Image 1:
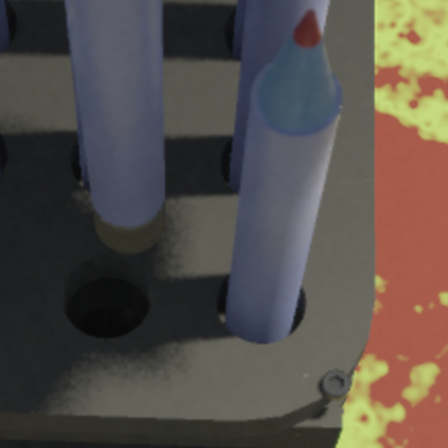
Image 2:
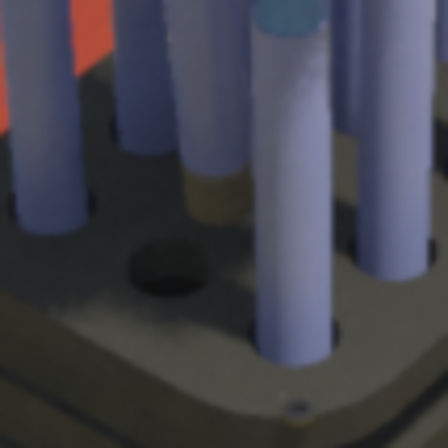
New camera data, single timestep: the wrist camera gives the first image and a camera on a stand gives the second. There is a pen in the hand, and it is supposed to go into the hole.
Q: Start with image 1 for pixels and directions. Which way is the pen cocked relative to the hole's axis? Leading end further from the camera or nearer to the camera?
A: further
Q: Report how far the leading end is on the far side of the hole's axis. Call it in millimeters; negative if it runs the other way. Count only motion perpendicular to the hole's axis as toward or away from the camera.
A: +7.3
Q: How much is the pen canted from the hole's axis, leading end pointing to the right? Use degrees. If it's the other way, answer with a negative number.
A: +1
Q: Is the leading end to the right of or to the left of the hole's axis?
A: right
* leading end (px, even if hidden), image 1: [130, 223]
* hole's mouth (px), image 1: [106, 297]
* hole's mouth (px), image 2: [170, 268]
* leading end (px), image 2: [222, 206]
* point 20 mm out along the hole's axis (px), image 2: [164, 149]
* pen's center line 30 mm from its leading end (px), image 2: [204, 26]
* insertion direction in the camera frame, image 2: [0.01, 0.62, 0.78]
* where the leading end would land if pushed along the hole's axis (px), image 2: [223, 248]
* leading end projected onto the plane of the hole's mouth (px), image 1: [131, 247]
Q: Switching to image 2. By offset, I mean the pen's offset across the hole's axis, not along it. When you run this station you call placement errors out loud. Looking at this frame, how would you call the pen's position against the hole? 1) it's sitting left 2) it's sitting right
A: 2
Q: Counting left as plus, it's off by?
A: -7.4 mm
